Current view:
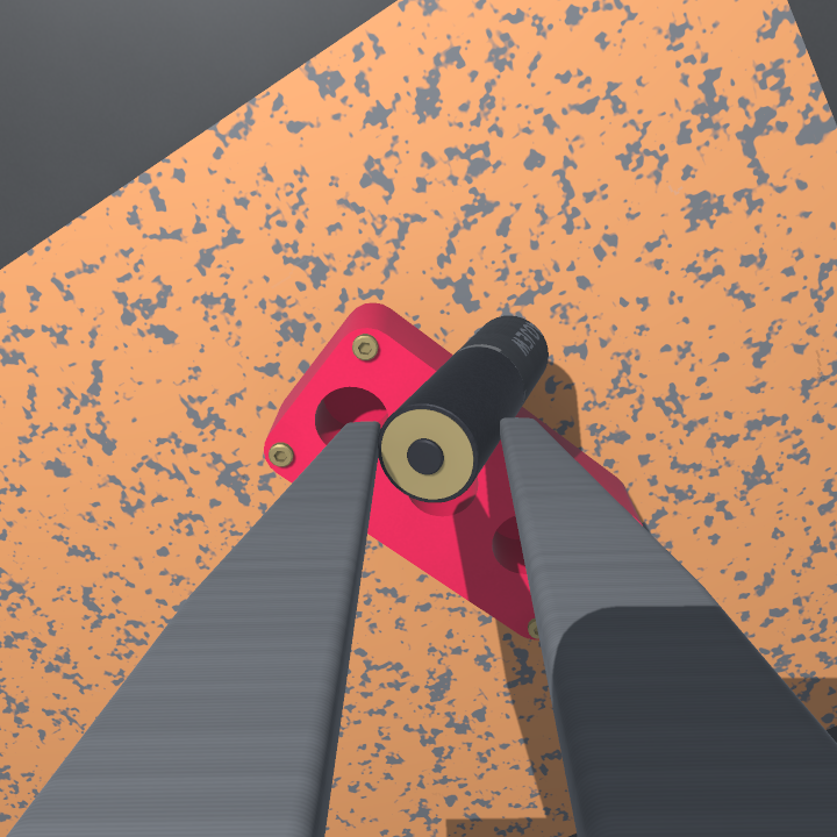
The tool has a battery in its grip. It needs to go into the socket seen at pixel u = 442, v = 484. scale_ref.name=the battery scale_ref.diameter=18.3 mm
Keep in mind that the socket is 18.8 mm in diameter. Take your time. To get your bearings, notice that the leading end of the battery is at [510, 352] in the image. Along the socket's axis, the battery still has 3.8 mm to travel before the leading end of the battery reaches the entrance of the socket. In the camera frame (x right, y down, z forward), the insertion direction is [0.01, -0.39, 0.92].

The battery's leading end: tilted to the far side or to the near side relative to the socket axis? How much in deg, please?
4 degrees to the far side
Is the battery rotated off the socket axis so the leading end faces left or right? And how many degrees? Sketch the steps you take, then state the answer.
Leading end at [510, 352]
50 mm back along its center line: [451, 424]
If it were straight, that would be at [534, 438]
The difference has a component of 80.6 px left
At about 5.43 px/mm, that's 80.6 / 5.43 = 14.8 mm
Its tail end leans asin(14.8 / 50) = 17° that way, so its leading end points right
So: 17 degrees right
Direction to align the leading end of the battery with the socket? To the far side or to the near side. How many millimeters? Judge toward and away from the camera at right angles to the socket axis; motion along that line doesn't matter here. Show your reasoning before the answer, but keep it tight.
Leading end at [510, 352], socket at [442, 484]
Gap along the axis ≈ 3.8 mm
Pushed straight in, it lands at [509, 347]
Its miss has a component of 127.6 px to the near side
Scale that way ≈ 3.67 px/mm
Offset = 127.6 / 3.67 = 34.8 mm
So: 34.8 mm to the far side
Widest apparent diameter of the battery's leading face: 77 px
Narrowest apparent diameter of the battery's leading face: 72 px
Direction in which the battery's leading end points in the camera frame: [0.32, -0.34, 0.89]
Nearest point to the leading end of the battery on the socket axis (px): [442, 491]
